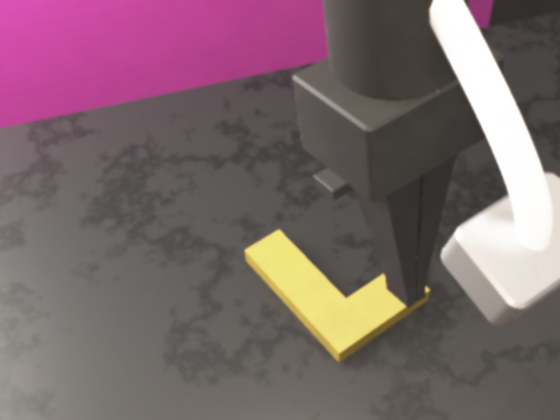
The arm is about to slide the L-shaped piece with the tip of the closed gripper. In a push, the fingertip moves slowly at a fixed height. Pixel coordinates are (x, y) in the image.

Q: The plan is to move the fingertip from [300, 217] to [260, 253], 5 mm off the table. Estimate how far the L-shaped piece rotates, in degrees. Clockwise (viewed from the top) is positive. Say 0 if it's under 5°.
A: -20
